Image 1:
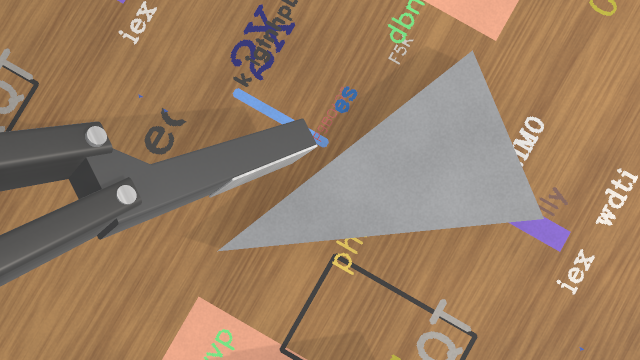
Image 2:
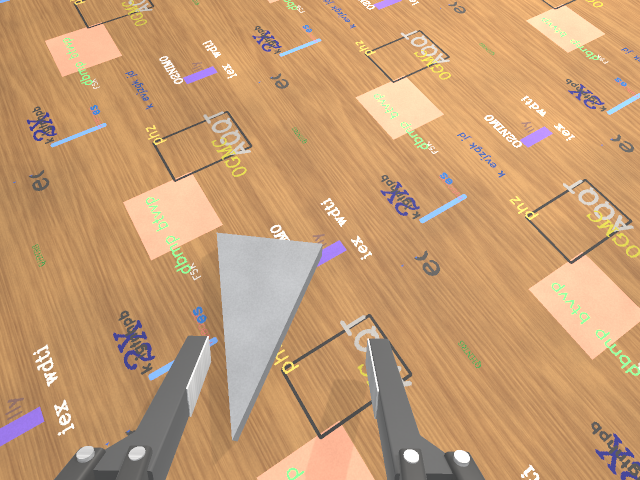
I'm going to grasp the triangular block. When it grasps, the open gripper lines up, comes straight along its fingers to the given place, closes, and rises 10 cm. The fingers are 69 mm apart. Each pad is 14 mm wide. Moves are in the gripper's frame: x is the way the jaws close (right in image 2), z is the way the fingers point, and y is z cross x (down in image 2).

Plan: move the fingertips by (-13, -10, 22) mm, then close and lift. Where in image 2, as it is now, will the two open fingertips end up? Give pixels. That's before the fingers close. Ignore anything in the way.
(193, 302) and (336, 304)

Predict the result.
It's held firmly, and lifts cleanly.

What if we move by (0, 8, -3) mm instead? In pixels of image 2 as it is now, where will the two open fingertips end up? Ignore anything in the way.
(209, 367) and (365, 369)

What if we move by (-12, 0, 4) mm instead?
(184, 342) and (338, 345)

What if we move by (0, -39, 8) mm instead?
(207, 260) and (370, 263)
